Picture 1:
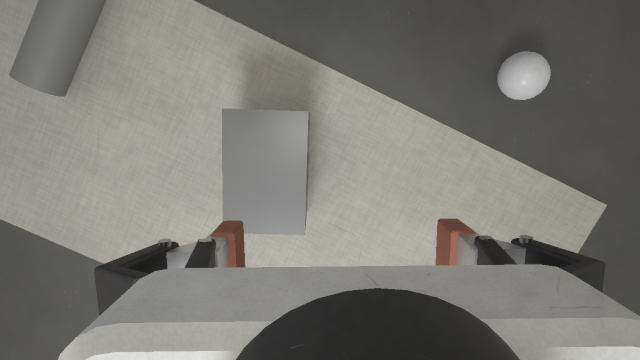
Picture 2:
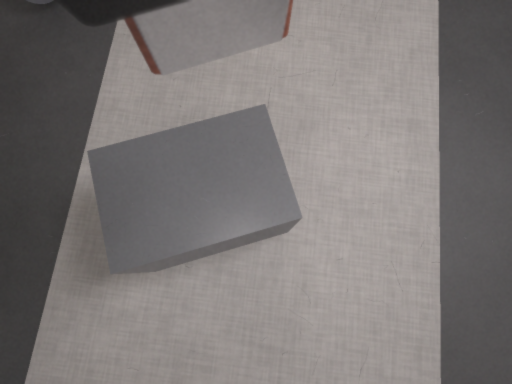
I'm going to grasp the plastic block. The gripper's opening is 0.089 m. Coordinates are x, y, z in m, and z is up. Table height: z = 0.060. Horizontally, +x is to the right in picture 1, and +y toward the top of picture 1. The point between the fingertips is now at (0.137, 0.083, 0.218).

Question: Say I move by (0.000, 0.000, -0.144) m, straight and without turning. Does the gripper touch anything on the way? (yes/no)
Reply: yes

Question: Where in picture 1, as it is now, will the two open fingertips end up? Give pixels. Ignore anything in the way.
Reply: (277, 189) and (383, 188)

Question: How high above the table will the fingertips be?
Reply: 0.013 m

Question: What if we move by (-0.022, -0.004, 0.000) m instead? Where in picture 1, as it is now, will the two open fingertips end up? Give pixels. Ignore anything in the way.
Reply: (198, 255) and (389, 253)

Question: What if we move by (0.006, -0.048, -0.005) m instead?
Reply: (262, 336) and (440, 334)

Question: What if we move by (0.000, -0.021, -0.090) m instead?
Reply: (269, 232) and (395, 231)

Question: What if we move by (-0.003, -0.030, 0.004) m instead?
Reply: (238, 311) and (428, 309)
